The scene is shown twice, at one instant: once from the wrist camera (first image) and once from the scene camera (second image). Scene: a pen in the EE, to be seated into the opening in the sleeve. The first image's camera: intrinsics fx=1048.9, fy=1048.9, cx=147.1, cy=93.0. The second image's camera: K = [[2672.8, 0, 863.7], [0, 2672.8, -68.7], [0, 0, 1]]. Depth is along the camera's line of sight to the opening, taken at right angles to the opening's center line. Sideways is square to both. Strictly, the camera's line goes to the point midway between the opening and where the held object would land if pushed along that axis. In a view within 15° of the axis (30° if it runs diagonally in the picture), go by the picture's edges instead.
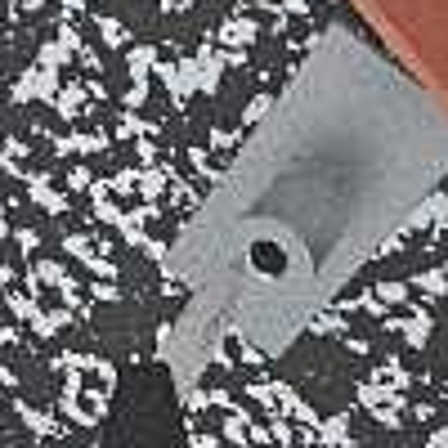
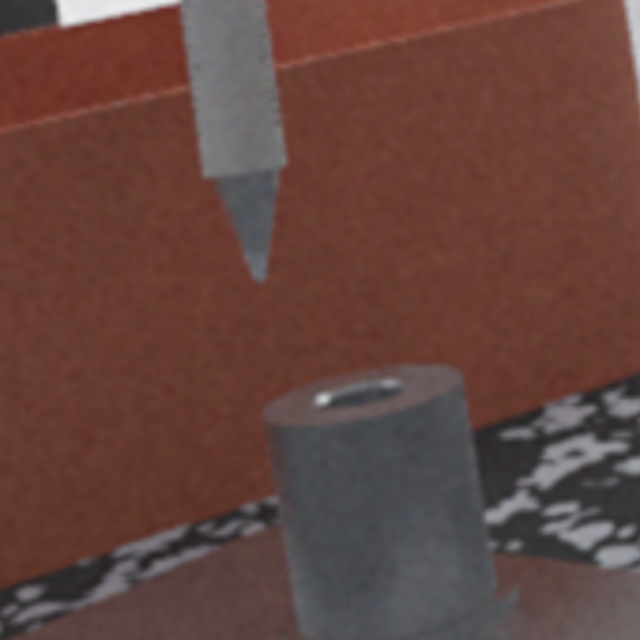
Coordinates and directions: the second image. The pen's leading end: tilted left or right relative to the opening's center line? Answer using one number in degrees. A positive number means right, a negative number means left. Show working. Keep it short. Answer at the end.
Leading end at [260, 279]
20 mm back along its center line: [233, 83]
If it were straight, that would be at [226, 86]
The difference has a component of 7.4 px right
At about 10.23 px/mm, that's 7.4 / 10.23 = 0.7 mm
Its back end leans asin(0.7 / 20) = 2° that way, so its leading end points left
=> -2
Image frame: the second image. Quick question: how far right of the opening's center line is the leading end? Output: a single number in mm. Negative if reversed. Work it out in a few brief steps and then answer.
Leading end at [260, 279], opening at [362, 394]
Gap along the axis ≈ 12.7 mm
Pushed straight in, it lands at [281, 401]
Its miss has a component of 80.7 px left
Scale that way ≈ 10.15 px/mm
Offset = 80.7 / 10.15 = 8.0 mm
=> -8.0
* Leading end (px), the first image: [246, 254]
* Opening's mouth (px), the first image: [267, 259]
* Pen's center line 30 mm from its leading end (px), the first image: [189, 346]
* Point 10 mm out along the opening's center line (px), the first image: [247, 284]
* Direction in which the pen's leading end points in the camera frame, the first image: [0.40, -0.39, 0.83]
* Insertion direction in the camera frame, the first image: [0.48, -0.37, 0.80]
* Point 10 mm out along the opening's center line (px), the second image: [345, 297]
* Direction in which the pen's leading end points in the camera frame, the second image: [0.13, 0.99, 0.01]
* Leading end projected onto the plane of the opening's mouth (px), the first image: [271, 223]
